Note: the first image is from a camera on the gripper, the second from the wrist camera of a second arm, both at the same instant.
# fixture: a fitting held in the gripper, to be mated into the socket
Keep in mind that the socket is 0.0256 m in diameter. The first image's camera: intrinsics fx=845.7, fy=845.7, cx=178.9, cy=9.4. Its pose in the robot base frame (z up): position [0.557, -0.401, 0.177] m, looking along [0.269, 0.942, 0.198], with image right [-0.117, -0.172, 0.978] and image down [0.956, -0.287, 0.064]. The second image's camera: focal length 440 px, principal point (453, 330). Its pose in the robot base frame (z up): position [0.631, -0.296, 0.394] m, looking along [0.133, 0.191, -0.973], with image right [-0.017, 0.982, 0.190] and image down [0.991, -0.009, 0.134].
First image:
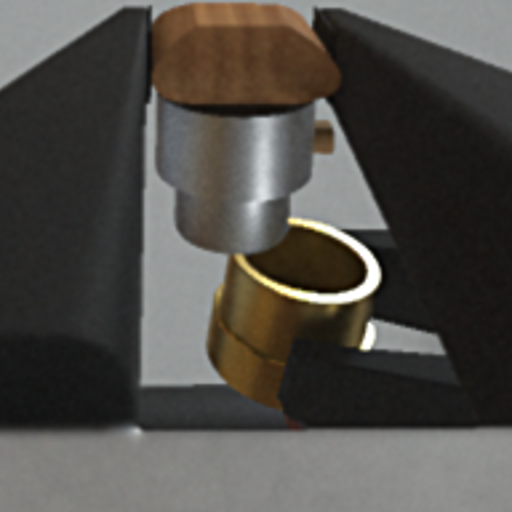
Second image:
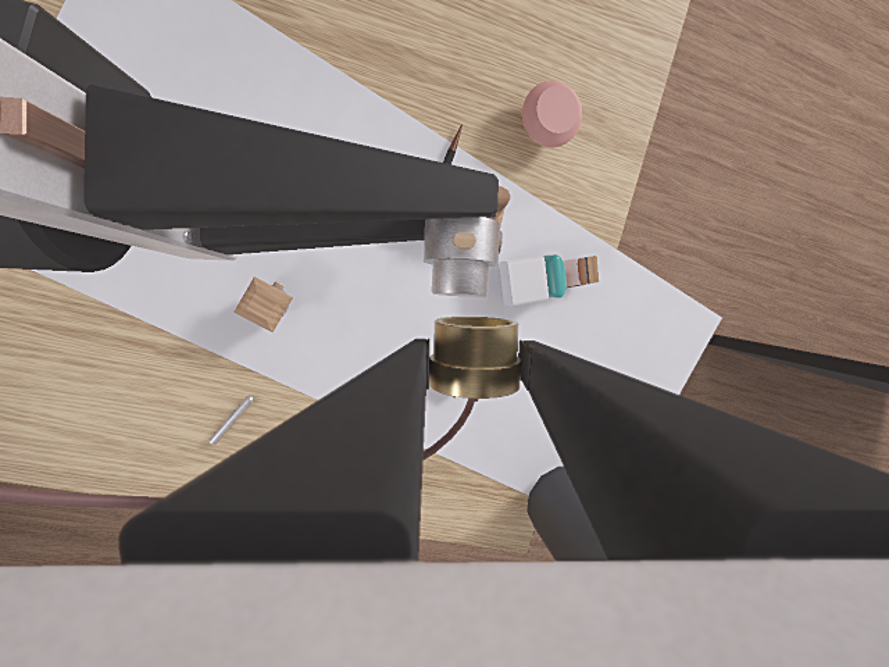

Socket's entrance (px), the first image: (304, 256)
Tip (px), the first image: (231, 226)
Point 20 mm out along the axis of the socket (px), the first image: (322, 167)
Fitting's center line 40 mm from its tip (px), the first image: (238, 27)
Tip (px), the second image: (459, 295)
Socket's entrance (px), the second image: (476, 321)
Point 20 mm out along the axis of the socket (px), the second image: (478, 265)
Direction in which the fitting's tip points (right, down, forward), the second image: [-0.04, 1.00, 0.03]
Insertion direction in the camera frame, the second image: [-0.02, 0.99, 0.15]
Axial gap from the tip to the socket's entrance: 8 mm
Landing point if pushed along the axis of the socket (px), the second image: (458, 315)
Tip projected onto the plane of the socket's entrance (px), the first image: (224, 262)
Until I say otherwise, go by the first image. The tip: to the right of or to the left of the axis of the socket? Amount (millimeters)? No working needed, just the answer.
Left, 15 mm
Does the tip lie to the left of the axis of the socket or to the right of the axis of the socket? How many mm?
Left, 15 mm
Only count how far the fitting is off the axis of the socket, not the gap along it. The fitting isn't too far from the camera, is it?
No, it isn't.
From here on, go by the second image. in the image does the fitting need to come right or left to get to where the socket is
right
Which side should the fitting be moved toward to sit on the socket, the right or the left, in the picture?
right
